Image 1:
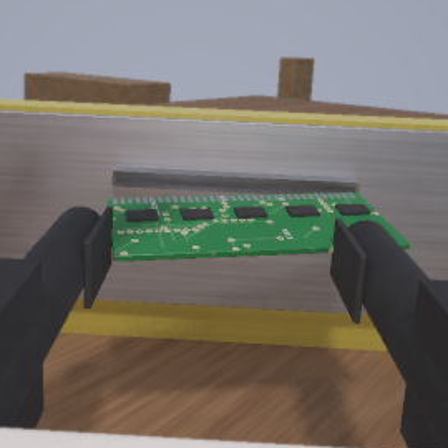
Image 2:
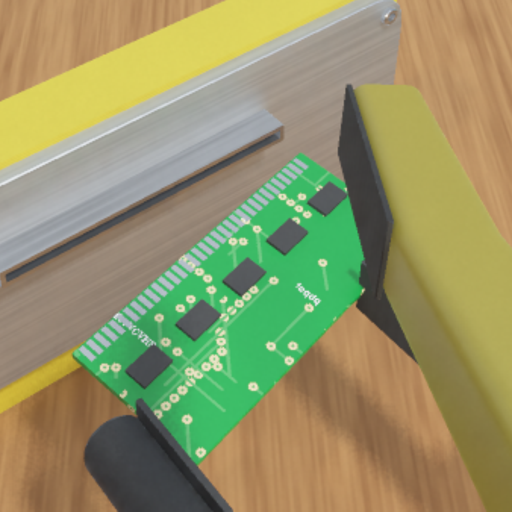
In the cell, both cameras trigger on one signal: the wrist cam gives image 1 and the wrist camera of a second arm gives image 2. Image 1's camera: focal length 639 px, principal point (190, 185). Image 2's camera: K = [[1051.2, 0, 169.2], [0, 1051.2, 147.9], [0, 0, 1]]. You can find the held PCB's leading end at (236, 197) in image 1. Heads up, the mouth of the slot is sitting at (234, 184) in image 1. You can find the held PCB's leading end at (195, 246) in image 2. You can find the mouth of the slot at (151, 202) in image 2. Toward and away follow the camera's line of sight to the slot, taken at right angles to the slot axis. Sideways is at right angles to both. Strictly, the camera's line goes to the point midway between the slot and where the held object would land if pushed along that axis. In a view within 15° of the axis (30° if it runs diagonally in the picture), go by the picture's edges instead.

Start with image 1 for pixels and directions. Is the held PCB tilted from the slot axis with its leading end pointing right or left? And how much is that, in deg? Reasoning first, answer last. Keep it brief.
Leading end at (236, 197)
30 mm back along its center line: (266, 249)
If it were straight, that would be at (240, 229)
The difference has a component of 27.2 px right
At about 4.34 px/mm, that's 27.2 / 4.34 = 6.3 mm
Its tail end leans asin(6.3 / 30) = 12° that way, so its leading end points left
Answer: left, 12°

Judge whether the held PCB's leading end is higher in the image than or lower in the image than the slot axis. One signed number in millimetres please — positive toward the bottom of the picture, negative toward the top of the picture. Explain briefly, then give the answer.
Leading end at (236, 197), slot at (234, 184)
Gap along the axis ≈ 16.1 mm
Pushed straight in, it lands at (234, 184)
Its miss has a component of 0.1 px toward the top of the picture
Scale that way ≈ 3.25 px/mm
Offset = 0.1 / 3.25 = 0.0 mm
Answer: 0.0

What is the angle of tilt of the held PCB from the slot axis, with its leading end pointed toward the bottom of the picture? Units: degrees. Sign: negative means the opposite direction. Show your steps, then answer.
Leading end at (236, 197)
30 mm back along its center line: (266, 249)
If it were straight, that would be at (240, 229)
The difference has a component of 21.4 px toward the bottom of the picture
At about 4.14 px/mm, that's 21.4 / 4.14 = 5.2 mm
Its tail end leans asin(5.2 / 30) = 10° that way, so its leading end points toward the top of the picture
Answer: -10
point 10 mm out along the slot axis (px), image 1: (235, 192)
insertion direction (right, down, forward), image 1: [0.04, -0.22, 0.97]
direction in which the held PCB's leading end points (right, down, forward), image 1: [-0.17, -0.39, 0.91]
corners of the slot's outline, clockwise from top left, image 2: (7, 273), (277, 131), (277, 139), (9, 281)
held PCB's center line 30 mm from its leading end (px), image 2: (309, 335)
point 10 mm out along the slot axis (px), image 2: (178, 229)
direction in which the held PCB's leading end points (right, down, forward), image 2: [-0.74, -0.55, 0.40]
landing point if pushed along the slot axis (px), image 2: (151, 202)
